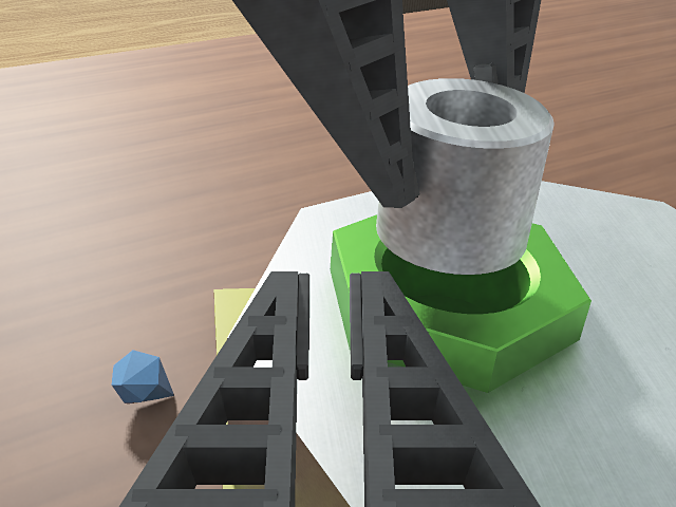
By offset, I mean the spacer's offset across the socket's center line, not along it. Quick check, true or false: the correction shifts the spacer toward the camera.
False
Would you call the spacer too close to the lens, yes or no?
Yes
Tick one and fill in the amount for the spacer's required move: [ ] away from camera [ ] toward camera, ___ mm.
Away from camera, 5.8 mm
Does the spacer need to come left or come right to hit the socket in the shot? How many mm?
Right, 2.3 mm
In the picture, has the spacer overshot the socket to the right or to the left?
It has overshot to the left.
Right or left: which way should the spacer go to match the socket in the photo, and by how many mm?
Right, 2.3 mm
